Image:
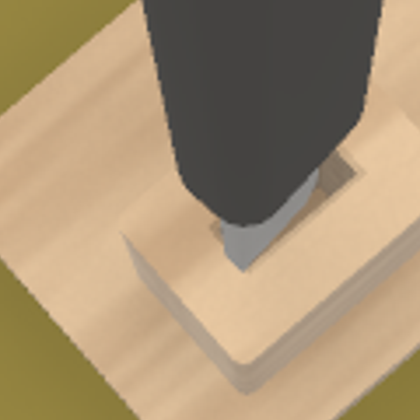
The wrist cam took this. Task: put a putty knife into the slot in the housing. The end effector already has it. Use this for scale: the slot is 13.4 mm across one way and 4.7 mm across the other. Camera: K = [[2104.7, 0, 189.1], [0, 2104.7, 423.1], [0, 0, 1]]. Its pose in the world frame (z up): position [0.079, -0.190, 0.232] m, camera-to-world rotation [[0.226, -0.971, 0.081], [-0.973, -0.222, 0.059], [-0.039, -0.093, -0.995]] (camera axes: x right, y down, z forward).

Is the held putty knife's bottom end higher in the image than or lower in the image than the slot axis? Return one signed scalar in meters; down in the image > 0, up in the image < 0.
0.0038

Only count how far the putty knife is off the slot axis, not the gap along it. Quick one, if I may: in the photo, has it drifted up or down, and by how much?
Down, 3.8 mm

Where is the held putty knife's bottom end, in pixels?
(271, 234)

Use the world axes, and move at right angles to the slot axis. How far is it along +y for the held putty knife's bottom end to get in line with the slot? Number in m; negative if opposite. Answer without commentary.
-0.0006

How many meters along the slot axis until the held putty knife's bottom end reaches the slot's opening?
Can't tell exactly when looking along the axis: probably 0.0000 to 0.0180 m. A side view would settle it.

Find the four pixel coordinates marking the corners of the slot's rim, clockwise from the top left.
(216, 227), (324, 135), (357, 172), (249, 265)

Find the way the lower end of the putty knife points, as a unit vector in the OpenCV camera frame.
[0.04, 0.09, 0.99]

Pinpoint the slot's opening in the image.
(287, 200)

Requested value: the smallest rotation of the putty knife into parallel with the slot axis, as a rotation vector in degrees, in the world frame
[0, 0, 0]

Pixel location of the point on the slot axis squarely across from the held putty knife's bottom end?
(287, 193)

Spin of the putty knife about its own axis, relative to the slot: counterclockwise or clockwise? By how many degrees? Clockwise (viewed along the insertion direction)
Counterclockwise, 7°

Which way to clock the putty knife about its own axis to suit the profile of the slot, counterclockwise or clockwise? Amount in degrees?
Clockwise, 7°

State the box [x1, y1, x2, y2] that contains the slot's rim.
[216, 135, 357, 265]

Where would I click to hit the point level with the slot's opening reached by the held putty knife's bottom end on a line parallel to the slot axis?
(271, 240)

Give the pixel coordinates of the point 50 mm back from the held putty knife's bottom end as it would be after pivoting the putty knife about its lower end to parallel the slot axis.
(270, 103)

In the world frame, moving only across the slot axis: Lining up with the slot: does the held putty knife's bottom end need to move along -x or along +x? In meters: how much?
+x, 0.0041 m

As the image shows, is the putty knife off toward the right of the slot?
No

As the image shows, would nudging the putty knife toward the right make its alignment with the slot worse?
No

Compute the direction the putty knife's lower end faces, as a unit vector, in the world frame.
[0.00, 0.00, -1.00]
